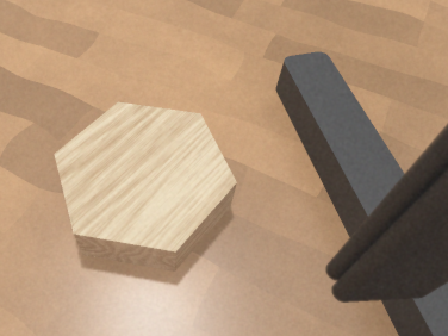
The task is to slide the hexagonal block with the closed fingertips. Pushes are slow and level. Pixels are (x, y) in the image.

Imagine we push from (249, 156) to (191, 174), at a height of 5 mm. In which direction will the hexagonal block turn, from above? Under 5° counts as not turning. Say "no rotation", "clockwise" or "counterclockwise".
no rotation

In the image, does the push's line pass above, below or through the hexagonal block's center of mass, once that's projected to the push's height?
Through it

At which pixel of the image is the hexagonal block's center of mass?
(144, 180)
